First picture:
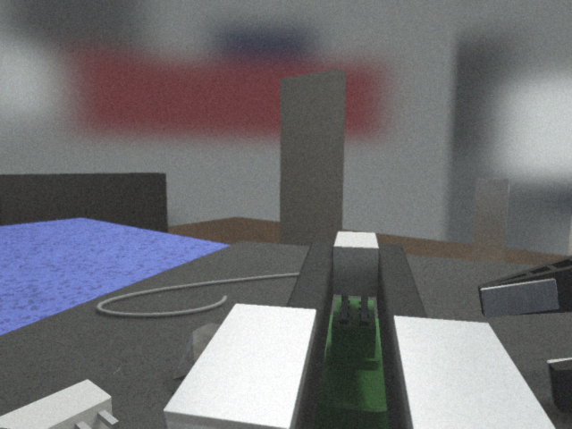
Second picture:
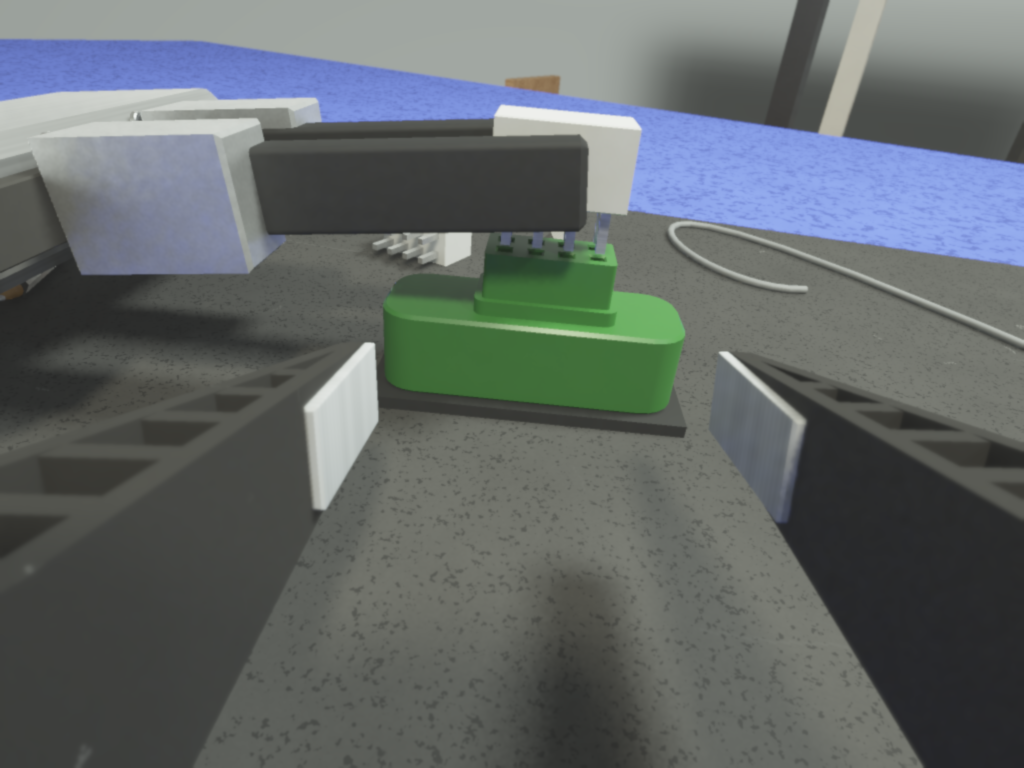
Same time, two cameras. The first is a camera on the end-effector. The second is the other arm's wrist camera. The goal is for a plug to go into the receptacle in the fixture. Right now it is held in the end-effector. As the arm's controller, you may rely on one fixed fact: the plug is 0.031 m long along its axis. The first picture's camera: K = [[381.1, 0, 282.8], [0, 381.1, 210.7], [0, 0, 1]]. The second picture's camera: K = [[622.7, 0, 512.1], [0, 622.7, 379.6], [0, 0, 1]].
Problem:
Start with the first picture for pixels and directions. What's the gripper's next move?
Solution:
It's lined up and straight, so guide it straight in.
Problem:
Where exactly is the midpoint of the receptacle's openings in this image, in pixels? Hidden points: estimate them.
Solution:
(354, 311)
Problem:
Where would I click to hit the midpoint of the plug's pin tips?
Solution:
(354, 308)
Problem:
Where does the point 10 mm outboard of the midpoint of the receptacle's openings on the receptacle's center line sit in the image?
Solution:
(354, 289)
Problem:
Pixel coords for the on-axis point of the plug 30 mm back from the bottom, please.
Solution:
(356, 240)
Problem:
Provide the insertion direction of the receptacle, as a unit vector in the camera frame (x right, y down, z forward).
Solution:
[0.00, 0.99, 0.12]
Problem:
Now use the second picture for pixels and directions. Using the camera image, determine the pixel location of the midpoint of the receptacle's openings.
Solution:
(551, 248)
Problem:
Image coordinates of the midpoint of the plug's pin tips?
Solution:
(552, 243)
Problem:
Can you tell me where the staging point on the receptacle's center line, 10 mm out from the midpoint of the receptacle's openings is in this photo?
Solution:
(555, 210)
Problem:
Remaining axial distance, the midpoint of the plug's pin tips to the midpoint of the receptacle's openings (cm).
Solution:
0.16 cm
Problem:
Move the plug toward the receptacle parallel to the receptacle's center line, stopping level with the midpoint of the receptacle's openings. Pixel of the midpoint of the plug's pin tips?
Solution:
(552, 248)
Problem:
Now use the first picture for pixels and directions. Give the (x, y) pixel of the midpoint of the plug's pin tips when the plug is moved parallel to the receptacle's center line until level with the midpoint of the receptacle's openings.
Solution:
(354, 311)
